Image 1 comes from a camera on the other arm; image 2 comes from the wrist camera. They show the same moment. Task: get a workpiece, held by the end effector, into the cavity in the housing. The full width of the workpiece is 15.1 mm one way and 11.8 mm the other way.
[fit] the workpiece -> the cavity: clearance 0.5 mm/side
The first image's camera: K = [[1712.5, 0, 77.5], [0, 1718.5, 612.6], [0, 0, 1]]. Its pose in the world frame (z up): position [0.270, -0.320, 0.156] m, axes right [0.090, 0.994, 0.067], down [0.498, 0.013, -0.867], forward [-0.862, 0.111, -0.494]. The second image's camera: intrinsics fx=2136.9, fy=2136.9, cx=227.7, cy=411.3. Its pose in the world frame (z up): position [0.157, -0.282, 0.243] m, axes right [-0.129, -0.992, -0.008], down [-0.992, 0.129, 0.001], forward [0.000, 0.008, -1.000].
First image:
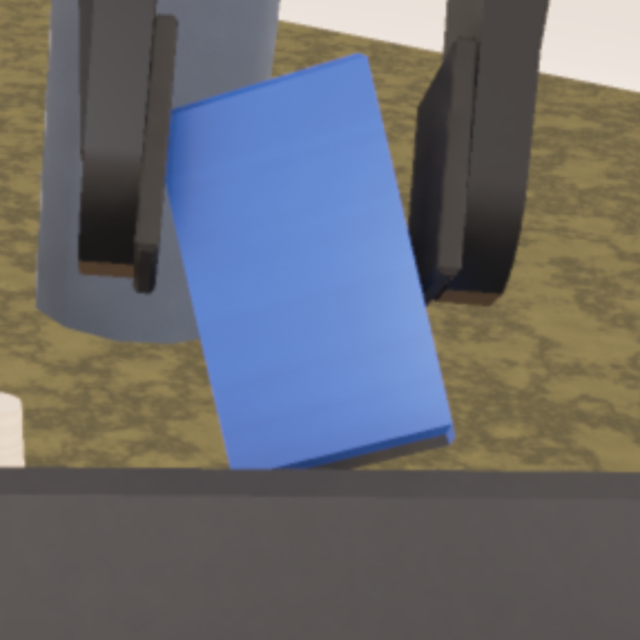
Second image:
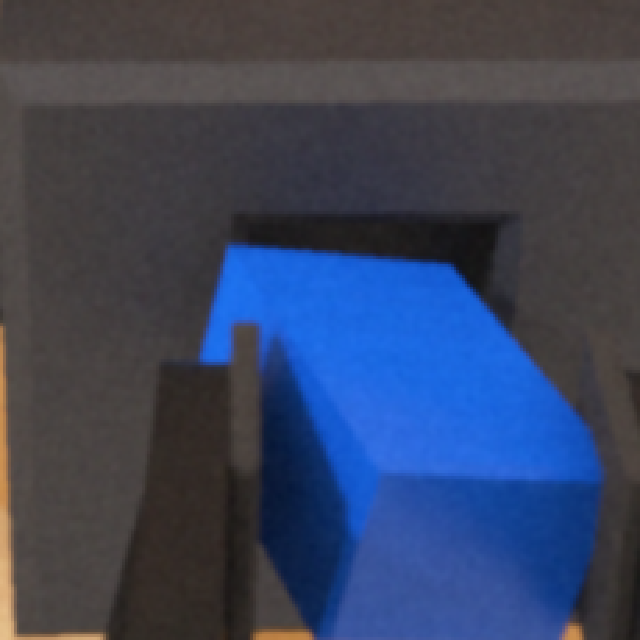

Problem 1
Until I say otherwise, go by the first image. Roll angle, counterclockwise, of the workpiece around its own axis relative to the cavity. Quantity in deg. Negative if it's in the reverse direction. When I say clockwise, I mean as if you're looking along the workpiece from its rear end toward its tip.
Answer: -12

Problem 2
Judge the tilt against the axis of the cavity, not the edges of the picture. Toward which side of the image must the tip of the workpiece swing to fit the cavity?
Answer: Left

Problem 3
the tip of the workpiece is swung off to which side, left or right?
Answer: right

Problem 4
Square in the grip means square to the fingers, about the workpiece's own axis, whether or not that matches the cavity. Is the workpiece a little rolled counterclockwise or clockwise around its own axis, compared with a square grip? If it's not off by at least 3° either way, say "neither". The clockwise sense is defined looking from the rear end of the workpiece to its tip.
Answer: clockwise

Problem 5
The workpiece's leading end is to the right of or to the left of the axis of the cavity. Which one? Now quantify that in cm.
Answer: 0.38 cm right
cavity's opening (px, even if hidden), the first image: (294, 491)
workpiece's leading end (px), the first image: (349, 464)
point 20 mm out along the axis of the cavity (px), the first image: (297, 210)
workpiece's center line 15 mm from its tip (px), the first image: (301, 258)
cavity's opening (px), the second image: (371, 320)
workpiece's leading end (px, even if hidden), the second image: (316, 334)
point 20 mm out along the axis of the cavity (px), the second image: (413, 487)
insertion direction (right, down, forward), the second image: [-0.06, -0.51, 0.86]
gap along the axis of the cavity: 0.20 cm
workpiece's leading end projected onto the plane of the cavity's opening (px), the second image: (313, 319)
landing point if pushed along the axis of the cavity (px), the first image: (349, 492)

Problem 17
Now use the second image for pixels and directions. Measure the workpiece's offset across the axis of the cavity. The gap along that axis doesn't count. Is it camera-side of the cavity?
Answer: Yes.

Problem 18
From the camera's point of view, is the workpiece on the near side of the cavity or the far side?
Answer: The near side.
